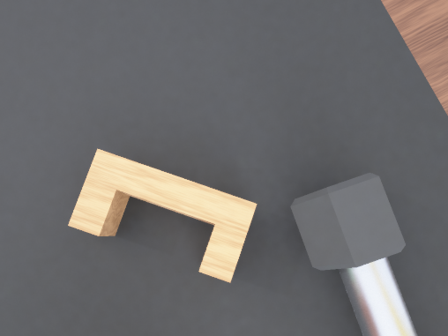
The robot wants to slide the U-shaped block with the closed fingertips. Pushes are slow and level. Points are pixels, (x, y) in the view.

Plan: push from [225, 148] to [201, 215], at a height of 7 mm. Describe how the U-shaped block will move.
It slides, and turns clockwise by about 20° (seen from above).
